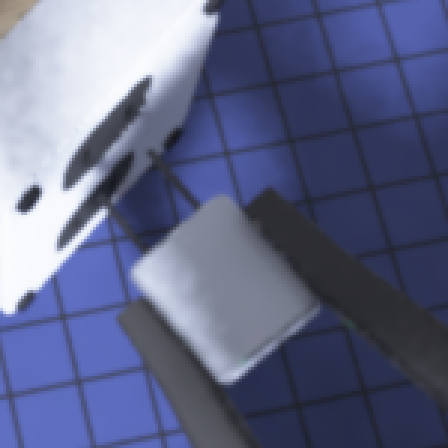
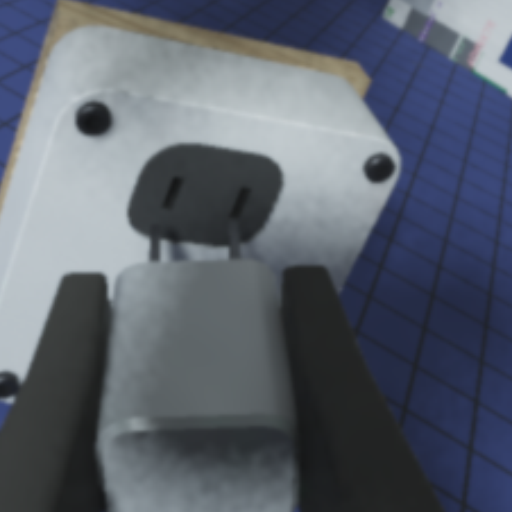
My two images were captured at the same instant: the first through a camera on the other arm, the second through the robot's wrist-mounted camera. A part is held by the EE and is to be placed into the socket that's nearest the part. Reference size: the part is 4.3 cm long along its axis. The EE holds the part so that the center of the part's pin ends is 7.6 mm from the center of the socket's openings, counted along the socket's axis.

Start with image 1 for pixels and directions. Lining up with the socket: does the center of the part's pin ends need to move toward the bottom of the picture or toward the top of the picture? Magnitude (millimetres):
3.8 mm up

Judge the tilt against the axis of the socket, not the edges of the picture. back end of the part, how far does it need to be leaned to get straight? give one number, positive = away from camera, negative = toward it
+3.6°

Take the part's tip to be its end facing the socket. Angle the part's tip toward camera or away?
toward

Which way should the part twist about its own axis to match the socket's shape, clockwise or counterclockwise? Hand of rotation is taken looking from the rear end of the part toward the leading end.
clockwise

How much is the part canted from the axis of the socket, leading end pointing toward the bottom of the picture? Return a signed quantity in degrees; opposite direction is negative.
-10.3

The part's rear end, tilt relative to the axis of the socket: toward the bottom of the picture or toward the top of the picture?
down

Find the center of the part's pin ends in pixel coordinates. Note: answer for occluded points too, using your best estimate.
[125, 175]

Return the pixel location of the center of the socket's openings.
[107, 134]

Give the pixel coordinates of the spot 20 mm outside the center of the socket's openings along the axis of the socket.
[187, 198]

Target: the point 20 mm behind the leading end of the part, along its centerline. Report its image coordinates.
[192, 252]

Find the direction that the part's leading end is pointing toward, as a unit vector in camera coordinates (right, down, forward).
[-0.62, -0.77, 0.19]

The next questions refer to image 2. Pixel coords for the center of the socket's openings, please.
[207, 198]

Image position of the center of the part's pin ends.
[194, 236]

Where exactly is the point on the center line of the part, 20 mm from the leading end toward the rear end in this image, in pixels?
[196, 329]

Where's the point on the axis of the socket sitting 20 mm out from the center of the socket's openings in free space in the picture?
[234, 283]

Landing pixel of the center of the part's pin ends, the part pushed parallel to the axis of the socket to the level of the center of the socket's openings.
[185, 206]

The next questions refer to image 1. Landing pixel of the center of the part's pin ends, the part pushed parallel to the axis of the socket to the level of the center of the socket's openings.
[95, 151]
